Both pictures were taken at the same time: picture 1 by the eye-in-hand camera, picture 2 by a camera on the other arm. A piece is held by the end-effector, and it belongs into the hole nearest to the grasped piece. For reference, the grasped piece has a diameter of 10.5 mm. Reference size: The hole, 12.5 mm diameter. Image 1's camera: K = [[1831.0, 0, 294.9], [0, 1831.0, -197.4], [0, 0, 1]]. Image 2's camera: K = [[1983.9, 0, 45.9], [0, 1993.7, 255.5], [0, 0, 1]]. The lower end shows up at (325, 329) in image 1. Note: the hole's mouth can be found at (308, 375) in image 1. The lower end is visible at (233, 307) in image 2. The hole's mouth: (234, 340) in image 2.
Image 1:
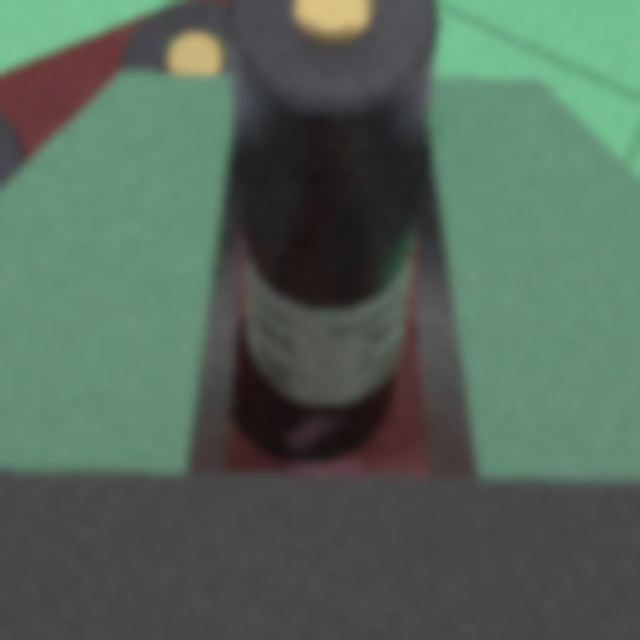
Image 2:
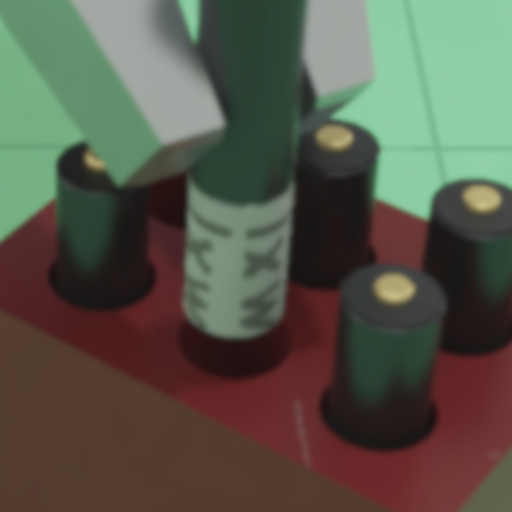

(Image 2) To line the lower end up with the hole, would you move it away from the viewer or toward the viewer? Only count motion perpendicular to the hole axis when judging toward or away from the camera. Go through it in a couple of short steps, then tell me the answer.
Image 2: lower end at (233, 307), hole at (234, 340)
Image 1: lower end at (325, 329), hole at (308, 375)
Let g be the gap along the axis, d the offset away from image 2's camera, and s the offset to the right in image 2
s ≈ -0.4 mm
In image 2 it looks 3.5 mm out along the axis: 0.75 g + 0.67 d = 3.5
In image 1 it looks 3.0 mm out along the axis: 0.31 g - 0.8 d + 0.52 s = 3.0
Solving: g = 6.1 mm, d = -1.6 mm
=> Away
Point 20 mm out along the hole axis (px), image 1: (308, 270)
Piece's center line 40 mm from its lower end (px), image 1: (331, 52)
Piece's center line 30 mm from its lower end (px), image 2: (248, 73)
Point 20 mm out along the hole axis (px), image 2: (243, 195)
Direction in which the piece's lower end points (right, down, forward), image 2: [0.01, 0.77, 0.64]
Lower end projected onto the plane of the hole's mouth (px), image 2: (230, 350)
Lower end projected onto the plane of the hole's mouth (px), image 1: (325, 359)
